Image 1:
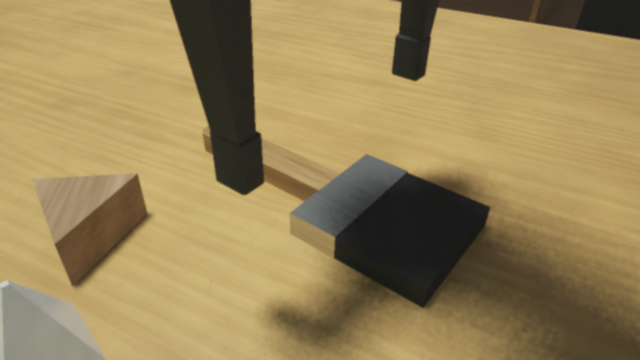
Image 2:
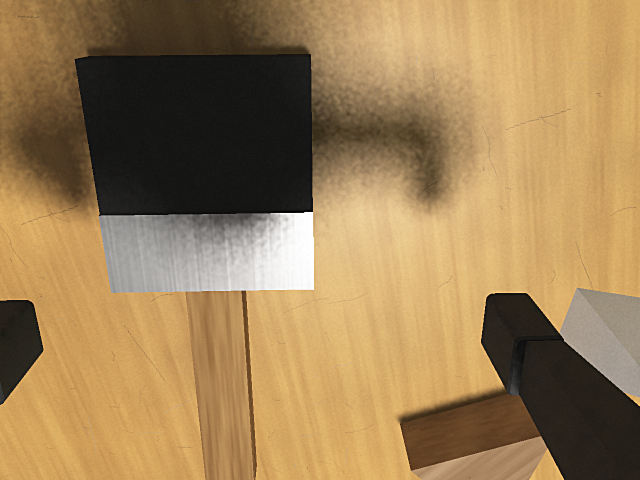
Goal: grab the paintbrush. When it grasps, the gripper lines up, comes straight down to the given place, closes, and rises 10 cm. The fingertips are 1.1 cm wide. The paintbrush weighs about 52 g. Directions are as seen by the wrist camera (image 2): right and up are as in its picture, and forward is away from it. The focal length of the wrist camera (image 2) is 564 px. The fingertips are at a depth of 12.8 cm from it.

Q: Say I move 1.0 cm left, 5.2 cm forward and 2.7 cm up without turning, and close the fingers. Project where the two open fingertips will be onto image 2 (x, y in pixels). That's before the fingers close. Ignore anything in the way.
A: [89, 217] and [404, 213]

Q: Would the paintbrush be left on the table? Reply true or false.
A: false

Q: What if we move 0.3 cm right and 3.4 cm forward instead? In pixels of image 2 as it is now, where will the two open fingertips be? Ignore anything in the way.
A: [110, 308] and [459, 302]

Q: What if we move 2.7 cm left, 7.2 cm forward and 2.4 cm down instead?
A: [65, 363] and [349, 358]

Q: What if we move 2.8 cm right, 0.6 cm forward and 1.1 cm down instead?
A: [173, 368] and [594, 361]

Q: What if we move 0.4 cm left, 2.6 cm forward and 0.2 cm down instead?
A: [74, 319] and [442, 313]

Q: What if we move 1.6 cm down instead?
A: [39, 398] and [482, 390]

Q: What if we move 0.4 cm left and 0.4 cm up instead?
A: [22, 310] and [466, 303]

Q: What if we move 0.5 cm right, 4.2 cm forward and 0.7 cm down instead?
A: [125, 328] and [457, 323]
